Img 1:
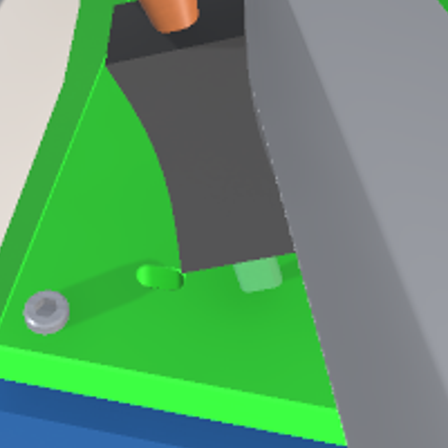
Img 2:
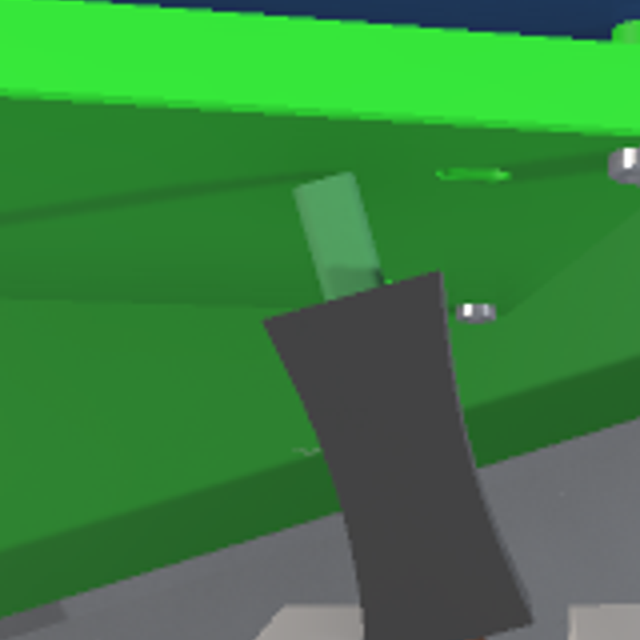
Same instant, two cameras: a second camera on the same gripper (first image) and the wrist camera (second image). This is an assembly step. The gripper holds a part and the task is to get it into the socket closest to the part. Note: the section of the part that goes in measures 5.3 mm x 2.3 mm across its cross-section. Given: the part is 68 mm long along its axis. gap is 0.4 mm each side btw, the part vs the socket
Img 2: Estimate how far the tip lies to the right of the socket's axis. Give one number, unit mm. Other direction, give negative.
-12.6
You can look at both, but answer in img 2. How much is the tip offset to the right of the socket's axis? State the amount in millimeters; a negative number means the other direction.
-12.6
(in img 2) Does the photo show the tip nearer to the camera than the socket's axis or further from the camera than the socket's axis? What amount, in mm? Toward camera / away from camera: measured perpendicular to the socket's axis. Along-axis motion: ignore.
0.6 mm nearer
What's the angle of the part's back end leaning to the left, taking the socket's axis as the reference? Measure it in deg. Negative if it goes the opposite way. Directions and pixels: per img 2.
-15
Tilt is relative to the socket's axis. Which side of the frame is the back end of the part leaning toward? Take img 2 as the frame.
Right
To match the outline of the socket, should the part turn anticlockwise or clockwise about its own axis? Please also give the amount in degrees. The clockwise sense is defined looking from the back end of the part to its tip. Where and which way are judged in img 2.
12 degrees clockwise
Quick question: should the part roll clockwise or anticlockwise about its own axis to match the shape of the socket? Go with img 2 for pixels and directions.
Clockwise
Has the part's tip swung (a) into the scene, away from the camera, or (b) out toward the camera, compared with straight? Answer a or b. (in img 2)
b
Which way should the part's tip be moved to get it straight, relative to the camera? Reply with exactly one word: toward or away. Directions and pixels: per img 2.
away
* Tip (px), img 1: (261, 283)
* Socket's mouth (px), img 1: (160, 277)
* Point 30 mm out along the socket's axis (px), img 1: (154, 107)
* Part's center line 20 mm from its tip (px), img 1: (221, 159)
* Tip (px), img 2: (323, 180)
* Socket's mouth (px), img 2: (474, 174)
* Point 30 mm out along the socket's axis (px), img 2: (476, 535)
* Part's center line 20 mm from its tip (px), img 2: (391, 418)
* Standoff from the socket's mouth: 0.8 mm
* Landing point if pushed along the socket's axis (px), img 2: (322, 170)
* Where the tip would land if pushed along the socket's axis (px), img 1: (261, 287)
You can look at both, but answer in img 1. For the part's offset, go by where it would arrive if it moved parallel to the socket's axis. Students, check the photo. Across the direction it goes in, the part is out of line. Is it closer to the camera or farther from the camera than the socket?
Closer
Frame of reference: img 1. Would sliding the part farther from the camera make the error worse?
No
